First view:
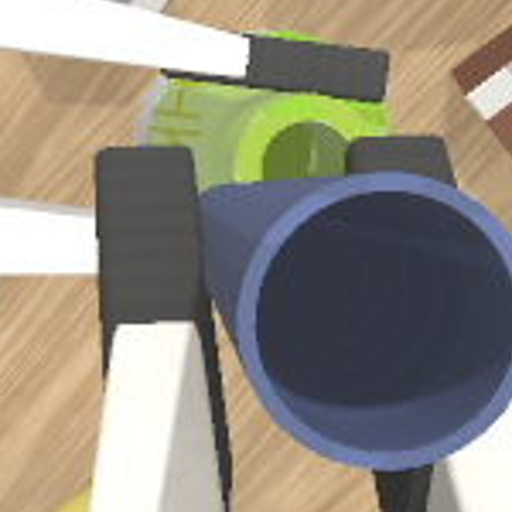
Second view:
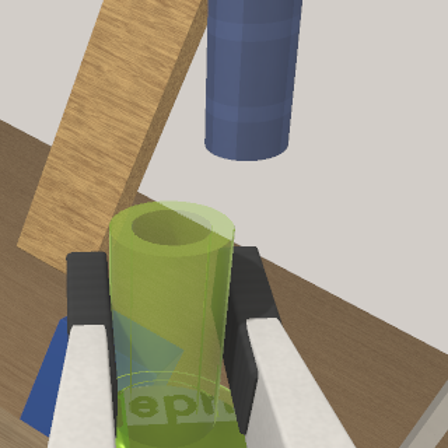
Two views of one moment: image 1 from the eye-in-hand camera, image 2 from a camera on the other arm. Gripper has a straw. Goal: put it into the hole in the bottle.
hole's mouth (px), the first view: (308,169)
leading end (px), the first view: (227,227)
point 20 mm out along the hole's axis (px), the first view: (335,179)
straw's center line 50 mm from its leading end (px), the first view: (252,242)
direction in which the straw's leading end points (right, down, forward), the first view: [0.02, -0.11, 0.99]
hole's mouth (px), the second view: (171,226)
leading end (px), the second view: (246,143)
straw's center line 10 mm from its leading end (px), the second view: (252,46)
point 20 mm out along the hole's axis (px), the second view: (178,64)
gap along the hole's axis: 0.0141 m
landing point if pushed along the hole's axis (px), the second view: (234,260)
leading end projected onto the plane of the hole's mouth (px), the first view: (215,216)

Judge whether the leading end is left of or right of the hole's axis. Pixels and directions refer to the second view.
right

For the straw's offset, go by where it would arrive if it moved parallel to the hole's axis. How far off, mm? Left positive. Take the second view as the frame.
-8.0 mm

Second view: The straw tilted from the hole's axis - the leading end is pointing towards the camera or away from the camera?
away

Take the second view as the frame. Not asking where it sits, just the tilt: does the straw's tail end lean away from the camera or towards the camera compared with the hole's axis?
towards

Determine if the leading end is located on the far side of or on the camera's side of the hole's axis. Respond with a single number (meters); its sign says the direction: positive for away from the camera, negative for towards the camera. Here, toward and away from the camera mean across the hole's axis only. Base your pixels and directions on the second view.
-0.0080

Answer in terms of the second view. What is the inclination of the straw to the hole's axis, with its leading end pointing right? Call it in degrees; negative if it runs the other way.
2

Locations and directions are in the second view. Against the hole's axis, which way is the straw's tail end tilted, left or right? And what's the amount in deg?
left, 2°
